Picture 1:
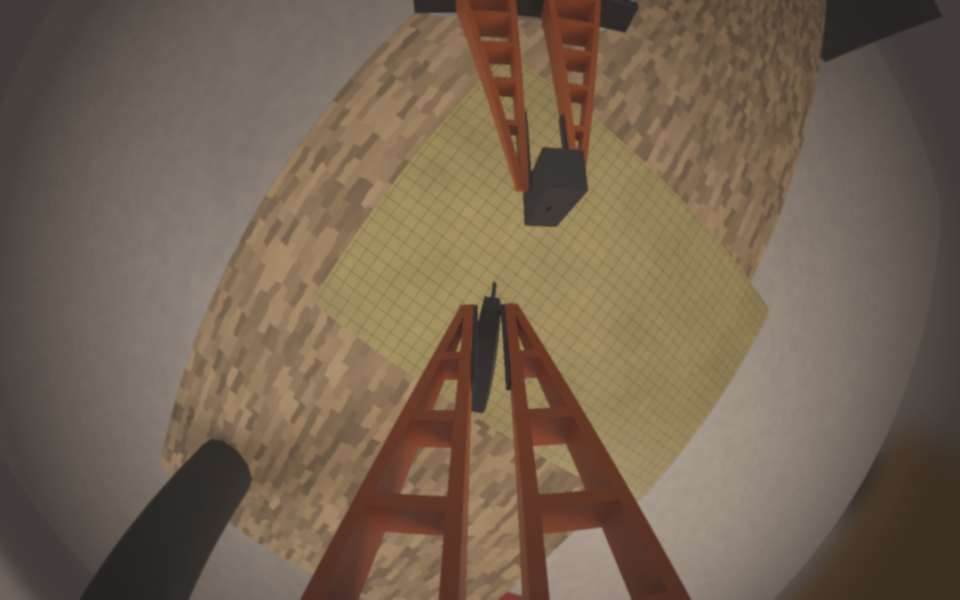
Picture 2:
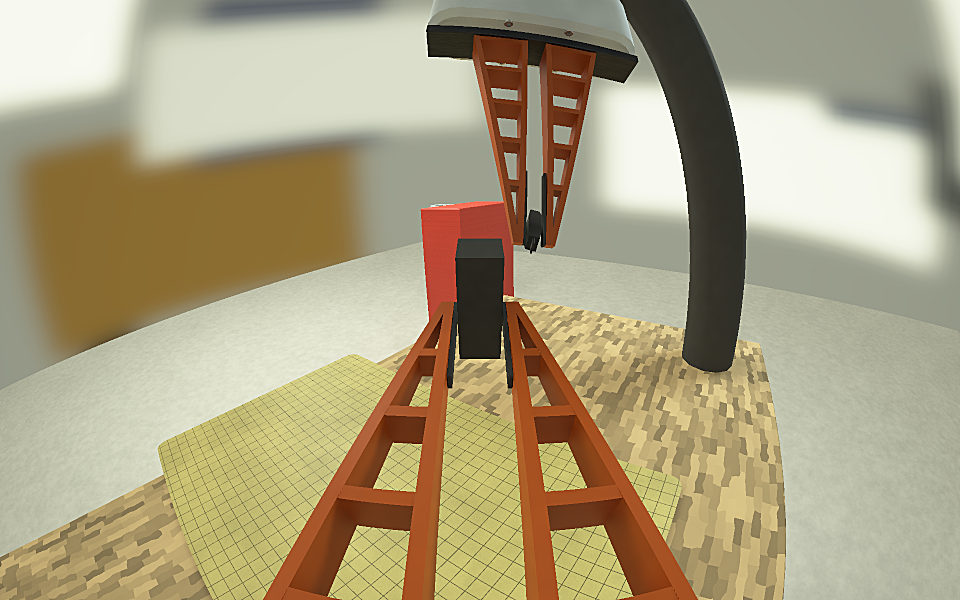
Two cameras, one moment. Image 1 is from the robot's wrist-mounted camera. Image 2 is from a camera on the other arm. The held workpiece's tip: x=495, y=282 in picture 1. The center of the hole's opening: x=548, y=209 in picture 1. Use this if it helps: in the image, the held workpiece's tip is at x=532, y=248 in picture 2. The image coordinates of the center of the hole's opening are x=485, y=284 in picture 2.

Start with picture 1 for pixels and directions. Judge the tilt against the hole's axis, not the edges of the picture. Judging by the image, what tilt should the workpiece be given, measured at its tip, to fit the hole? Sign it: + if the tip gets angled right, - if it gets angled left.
-8°
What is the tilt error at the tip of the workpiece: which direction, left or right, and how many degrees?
Right, 8°
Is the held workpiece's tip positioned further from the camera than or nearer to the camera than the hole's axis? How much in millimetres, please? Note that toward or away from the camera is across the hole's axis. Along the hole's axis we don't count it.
Nearer, 5.7 mm
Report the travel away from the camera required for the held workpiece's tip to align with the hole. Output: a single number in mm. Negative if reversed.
5.7
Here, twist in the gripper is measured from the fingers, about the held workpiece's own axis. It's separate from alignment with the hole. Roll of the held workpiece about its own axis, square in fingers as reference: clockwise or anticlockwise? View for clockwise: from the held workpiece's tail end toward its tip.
Anticlockwise
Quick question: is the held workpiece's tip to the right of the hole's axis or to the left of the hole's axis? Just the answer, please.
Left
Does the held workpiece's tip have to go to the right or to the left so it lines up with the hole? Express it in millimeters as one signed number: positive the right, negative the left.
19.8
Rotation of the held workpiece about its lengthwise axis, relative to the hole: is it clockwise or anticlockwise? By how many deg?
Anticlockwise, 12°
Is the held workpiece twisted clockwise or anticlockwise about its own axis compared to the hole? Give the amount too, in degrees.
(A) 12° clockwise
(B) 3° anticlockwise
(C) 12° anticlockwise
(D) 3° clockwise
C
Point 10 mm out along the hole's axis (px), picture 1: x=550, y=235
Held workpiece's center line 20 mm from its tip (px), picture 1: x=486, y=341
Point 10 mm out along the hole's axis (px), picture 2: x=484, y=271
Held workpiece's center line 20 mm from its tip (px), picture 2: x=532, y=231
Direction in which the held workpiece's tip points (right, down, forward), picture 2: [-0.15, 0.53, -0.84]
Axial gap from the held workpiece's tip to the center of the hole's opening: 27.8 mm
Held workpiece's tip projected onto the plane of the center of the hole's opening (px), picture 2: x=542, y=279
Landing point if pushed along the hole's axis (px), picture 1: x=493, y=205
